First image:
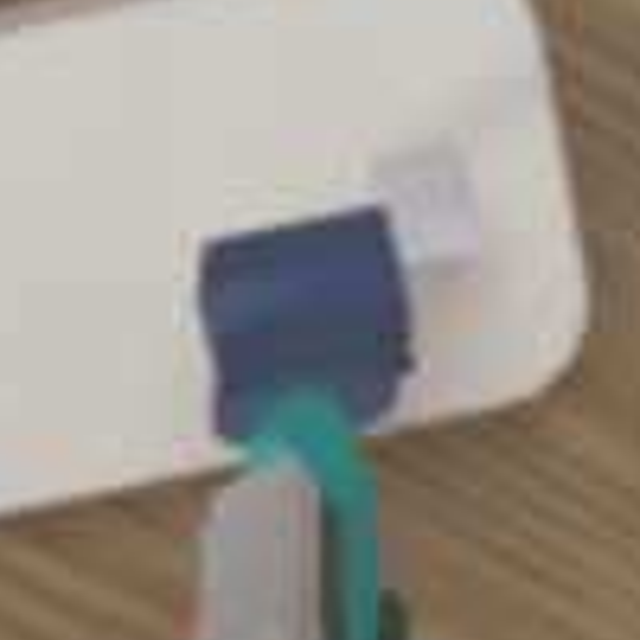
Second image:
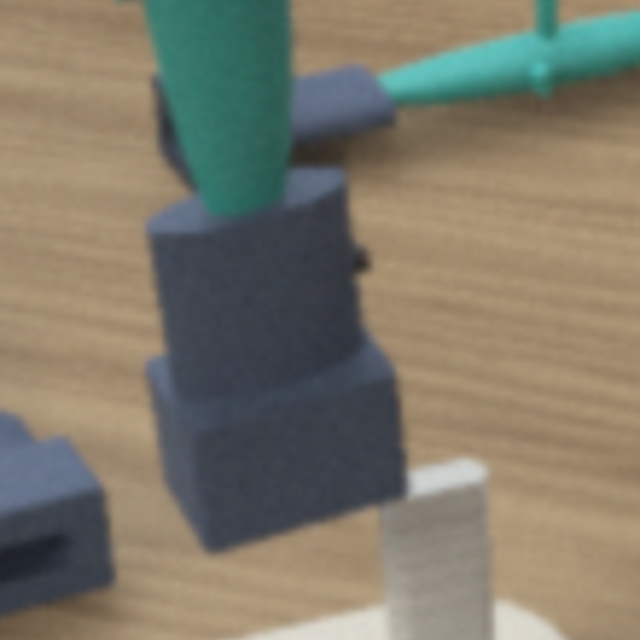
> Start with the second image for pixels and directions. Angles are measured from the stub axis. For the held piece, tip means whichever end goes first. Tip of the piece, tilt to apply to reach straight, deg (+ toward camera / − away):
5°
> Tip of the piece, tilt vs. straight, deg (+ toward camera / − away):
-5°
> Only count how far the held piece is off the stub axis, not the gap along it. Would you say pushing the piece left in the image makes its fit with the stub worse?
Yes
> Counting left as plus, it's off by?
10 mm
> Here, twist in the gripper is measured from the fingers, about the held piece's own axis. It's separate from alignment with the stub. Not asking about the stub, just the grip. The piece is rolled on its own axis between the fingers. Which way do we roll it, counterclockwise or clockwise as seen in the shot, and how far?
Counterclockwise, 18°
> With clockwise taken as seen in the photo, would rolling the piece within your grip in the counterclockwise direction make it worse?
No
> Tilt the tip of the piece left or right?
Left
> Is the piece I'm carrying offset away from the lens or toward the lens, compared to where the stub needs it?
It's offset toward the lens.
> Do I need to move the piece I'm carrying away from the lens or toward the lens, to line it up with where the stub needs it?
I need to move it away from the lens.
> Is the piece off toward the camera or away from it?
toward
